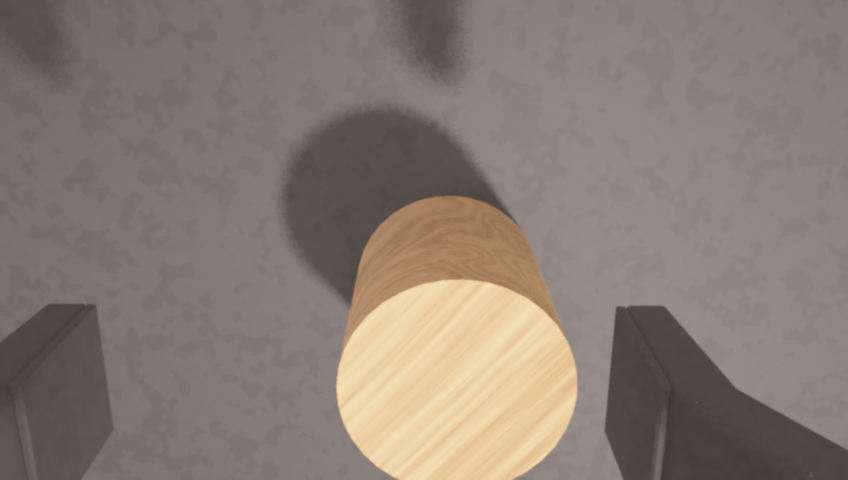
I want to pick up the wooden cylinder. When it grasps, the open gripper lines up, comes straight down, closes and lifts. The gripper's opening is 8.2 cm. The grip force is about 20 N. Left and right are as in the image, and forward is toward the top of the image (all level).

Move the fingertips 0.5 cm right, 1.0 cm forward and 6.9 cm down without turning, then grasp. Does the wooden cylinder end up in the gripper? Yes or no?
No

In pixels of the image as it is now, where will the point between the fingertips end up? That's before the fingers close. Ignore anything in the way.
[398, 192]
